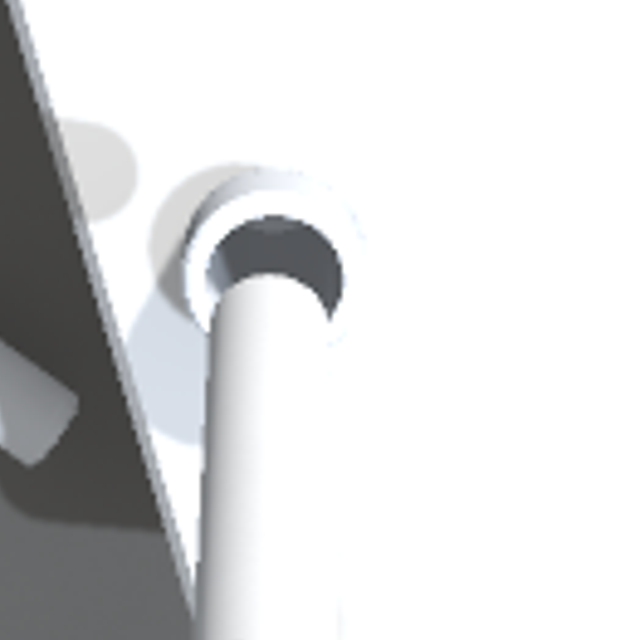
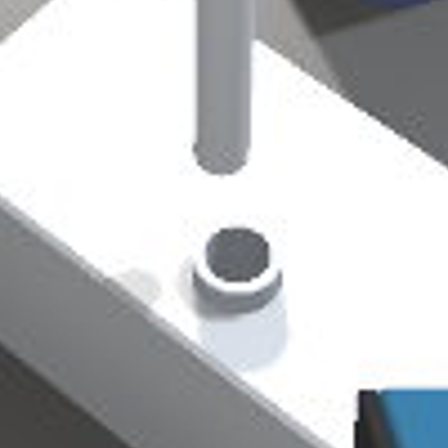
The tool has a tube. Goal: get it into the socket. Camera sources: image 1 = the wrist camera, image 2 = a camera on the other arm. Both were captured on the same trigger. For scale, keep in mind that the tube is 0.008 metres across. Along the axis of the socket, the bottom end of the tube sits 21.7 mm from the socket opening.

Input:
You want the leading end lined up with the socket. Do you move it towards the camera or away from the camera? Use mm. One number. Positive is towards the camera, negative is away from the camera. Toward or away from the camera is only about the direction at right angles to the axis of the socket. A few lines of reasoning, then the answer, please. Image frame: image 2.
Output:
Image 2: leading end at [221, 153], socket at [237, 254]
Image 1: leading end at [268, 331], socket at [274, 281]
Let g be the gap along the axis, d the offset away from image 2's camera, and s the offset to the right in image 2
s ≈ -2.8 mm
In image 2 it looks 14.5 mm out along the axis: 0.55 g + 0.84 d + 0.01 s = 14.5
In image 1 it looks 3.3 mm out along the axis: 0.34 g - 0.76 d + 0.56 s = 3.3
Solving: g = 21.5 mm, d = 3.2 mm
Answer: 3.2
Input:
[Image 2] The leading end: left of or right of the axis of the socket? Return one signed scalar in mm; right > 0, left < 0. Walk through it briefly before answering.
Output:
Leading end at [221, 153], socket at [237, 254]
Gap along the axis ≈ 21.7 mm
Pushed straight in, it lands at [219, 236]
Its miss has a component of 18.8 px left
Scale that way ≈ 6.64 px/mm
Offset = 18.8 / 6.64 = 2.8 mm
Answer: -2.8
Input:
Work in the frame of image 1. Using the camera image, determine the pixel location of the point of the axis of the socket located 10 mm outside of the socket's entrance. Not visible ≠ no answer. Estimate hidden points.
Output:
[274, 328]
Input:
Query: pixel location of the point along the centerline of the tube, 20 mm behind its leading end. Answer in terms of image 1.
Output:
[268, 446]
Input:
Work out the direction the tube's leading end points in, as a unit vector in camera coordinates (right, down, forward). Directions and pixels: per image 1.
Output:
[0.00, -0.36, 0.93]
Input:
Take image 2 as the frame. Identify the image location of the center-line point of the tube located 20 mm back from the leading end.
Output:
[223, 68]
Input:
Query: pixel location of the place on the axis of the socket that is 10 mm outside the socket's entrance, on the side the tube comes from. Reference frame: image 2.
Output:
[239, 217]
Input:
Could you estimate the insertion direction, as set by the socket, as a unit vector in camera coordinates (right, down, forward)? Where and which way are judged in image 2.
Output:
[0.06, 0.59, 0.81]
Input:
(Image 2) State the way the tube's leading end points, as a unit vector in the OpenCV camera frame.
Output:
[0.06, 0.59, 0.81]
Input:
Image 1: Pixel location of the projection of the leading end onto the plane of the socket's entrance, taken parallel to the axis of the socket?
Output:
[268, 227]
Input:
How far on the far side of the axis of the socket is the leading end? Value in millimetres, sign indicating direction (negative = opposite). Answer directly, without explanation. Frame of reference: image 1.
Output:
-4.2
